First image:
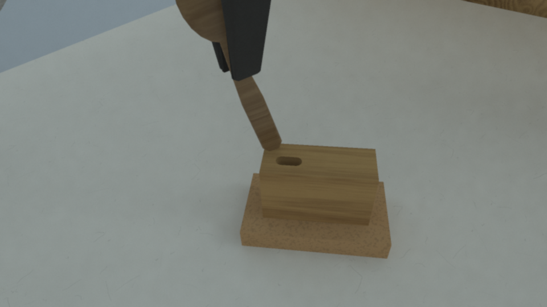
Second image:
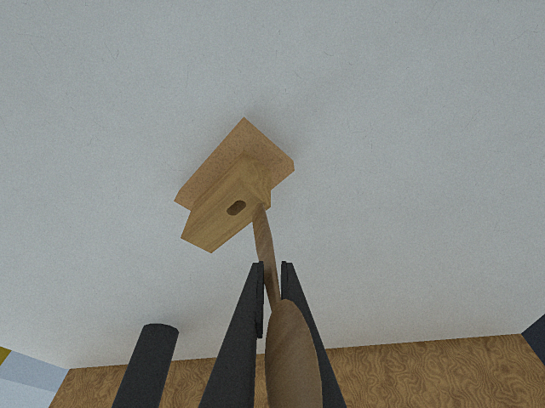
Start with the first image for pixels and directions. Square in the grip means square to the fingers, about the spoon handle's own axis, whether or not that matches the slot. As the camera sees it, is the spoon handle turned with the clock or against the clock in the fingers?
with

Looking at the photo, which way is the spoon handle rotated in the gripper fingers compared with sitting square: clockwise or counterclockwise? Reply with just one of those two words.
clockwise

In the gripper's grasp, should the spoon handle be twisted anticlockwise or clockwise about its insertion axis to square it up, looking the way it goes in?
Anticlockwise

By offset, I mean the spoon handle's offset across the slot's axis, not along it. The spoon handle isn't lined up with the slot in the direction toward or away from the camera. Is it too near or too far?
Too far

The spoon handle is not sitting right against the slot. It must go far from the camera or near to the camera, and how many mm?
Near to the camera, by 10.8 mm.

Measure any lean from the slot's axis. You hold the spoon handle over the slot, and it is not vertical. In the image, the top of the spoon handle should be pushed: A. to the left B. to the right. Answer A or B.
B

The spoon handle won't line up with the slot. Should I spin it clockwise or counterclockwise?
Spin it 17° clockwise.

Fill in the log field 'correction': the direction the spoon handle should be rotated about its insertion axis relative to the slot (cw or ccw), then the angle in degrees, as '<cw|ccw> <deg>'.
cw 17

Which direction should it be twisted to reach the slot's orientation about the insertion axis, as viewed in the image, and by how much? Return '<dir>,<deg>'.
clockwise,17

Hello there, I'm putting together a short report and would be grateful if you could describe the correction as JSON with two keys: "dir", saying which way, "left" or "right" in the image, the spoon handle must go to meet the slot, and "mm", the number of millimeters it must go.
{"dir": "right", "mm": 9.1}

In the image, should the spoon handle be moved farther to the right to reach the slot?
Yes

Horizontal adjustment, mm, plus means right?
9.1 mm
